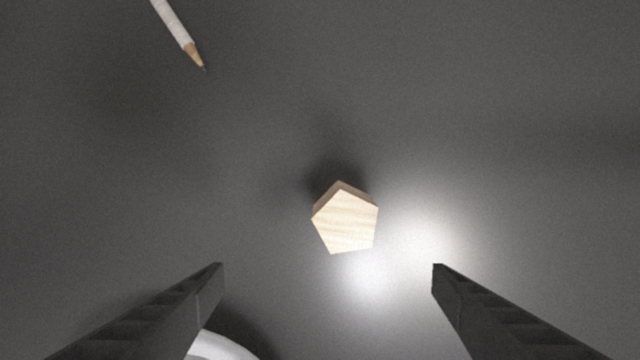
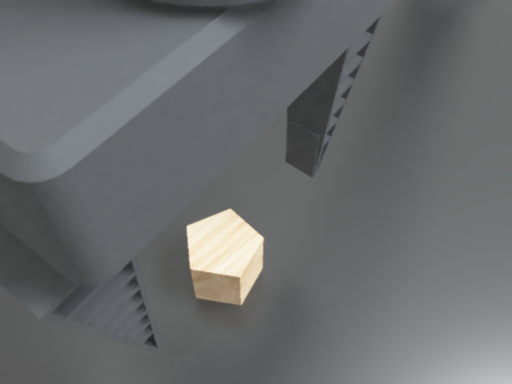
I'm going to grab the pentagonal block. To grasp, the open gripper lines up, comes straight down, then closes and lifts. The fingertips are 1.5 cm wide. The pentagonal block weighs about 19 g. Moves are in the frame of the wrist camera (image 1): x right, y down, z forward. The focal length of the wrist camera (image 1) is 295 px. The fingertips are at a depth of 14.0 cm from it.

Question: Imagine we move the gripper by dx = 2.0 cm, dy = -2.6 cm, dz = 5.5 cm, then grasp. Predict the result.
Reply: It's held firmly, and lifts cleanly.
